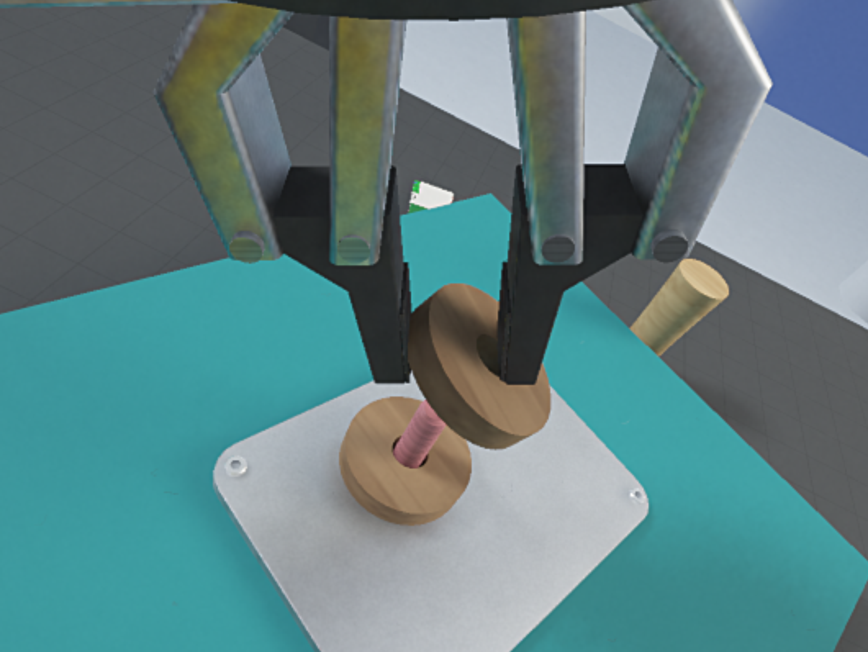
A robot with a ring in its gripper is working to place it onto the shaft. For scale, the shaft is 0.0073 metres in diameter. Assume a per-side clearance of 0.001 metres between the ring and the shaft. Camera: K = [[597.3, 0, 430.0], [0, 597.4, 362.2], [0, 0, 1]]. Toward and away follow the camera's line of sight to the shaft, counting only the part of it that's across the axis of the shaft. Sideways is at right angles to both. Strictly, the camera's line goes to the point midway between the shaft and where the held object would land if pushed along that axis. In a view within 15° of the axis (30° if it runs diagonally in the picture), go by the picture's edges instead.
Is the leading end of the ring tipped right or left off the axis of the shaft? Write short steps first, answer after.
Leading end at (468, 372)
10 mm back along its center line: (507, 347)
If it were straight, that would be at (489, 339)
The difference has a component of 18.7 px right
At about 5.56 px/mm, that's 18.7 / 5.56 = 3.4 mm
Its back end leans asin(3.4 / 10) = 20° that way, so its leading end points left
Answer: left
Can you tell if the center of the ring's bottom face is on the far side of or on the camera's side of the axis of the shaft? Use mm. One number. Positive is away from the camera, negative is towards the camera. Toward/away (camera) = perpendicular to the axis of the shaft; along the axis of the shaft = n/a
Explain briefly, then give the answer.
Leading end at (468, 372), shaft at (436, 409)
Gap along the axis ≈ 18.7 mm
Pushed straight on, it lands at (435, 424)
Its miss has a component of 12.9 px towards the camera
Scale that way ≈ 3.58 px/mm
Offset = 12.9 / 3.58 = 3.6 mm
Answer: -3.6
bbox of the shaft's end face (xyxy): [424, 399, 447, 420]
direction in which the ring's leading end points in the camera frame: [-0.66, 0.47, 0.59]
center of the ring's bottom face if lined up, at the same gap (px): (468, 357)
